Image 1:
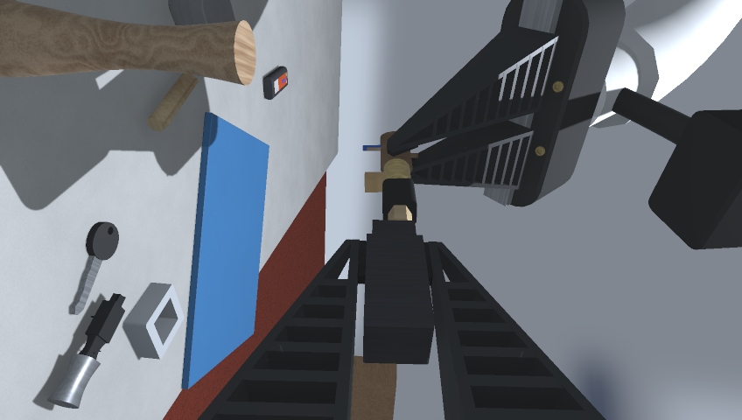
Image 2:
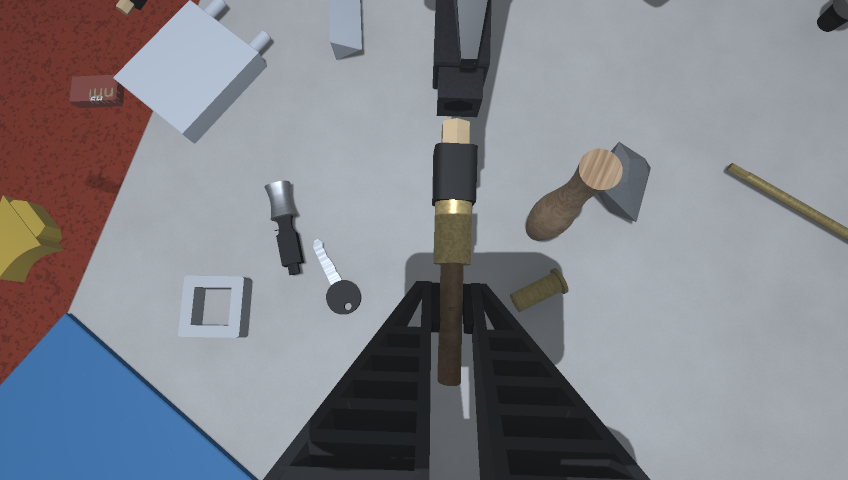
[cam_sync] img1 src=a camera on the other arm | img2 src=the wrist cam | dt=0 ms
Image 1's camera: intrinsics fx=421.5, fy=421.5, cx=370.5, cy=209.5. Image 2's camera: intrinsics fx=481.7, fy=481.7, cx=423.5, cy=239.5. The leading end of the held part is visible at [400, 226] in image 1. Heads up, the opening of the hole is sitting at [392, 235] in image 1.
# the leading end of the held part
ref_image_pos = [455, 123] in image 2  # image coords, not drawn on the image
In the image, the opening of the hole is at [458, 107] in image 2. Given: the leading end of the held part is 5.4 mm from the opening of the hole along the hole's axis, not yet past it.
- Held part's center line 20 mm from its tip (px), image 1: [398, 193]
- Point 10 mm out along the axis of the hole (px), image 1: [391, 216]
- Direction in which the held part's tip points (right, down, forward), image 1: [-0.02, 0.58, -0.82]
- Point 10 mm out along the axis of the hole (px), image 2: [457, 143]
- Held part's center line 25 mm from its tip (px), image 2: [453, 217]
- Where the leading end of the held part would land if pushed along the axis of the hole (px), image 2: [456, 103]
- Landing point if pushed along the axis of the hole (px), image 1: [401, 237]

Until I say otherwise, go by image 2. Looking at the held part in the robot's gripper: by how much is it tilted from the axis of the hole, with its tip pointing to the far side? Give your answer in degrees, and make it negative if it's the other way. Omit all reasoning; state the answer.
0

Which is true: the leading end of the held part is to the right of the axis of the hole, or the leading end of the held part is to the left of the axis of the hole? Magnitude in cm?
0.06 cm left

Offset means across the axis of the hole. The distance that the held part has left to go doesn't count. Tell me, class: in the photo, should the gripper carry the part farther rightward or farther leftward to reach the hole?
It should carry it farther rightward.

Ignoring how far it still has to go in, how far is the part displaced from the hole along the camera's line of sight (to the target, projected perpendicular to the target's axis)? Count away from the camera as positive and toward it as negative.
-2.8 mm

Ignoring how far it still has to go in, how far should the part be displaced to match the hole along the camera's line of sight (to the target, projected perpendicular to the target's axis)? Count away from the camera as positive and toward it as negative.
+2.8 mm

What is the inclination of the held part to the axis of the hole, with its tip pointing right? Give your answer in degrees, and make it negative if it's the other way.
0

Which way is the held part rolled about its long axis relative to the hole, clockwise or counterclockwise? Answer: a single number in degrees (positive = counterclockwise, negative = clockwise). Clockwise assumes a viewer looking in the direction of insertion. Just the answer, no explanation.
-3

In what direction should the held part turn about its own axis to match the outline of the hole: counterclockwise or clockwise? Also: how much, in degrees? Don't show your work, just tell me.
3° counterclockwise

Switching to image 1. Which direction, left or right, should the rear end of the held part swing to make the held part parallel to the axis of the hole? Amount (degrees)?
0°
